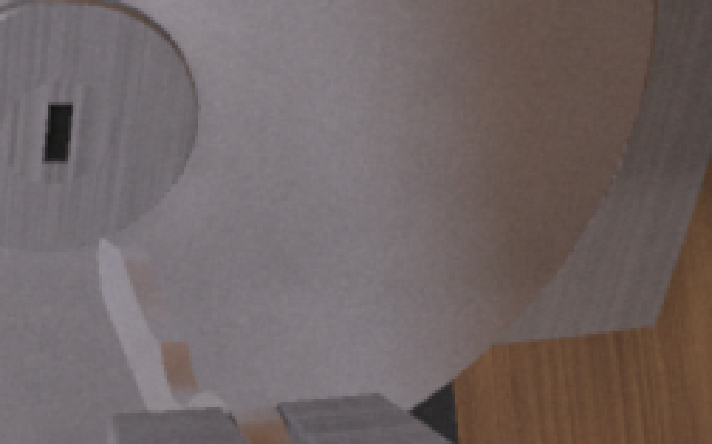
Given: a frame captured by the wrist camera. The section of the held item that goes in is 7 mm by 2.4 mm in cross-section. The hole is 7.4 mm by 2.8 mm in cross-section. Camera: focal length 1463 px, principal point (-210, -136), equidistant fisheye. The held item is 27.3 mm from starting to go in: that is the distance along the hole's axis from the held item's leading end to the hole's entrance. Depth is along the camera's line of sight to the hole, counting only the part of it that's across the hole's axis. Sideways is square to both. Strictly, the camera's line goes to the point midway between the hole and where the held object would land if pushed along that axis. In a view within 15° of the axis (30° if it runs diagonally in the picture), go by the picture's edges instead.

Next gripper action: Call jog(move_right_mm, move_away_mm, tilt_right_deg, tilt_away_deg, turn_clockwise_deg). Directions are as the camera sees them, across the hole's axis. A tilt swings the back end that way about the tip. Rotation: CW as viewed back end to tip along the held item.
jog(-1.5, 3.3, -3, -1, -1)
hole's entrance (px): (58, 133)
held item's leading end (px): (111, 245)
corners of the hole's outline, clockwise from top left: (48, 103), (74, 103), (67, 161), (42, 162)
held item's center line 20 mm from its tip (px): (170, 380)
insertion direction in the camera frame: [0.00, -0.33, 0.94]
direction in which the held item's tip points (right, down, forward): [-0.06, -0.33, 0.94]
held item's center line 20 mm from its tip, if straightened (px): (156, 381)
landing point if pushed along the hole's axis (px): (62, 103)
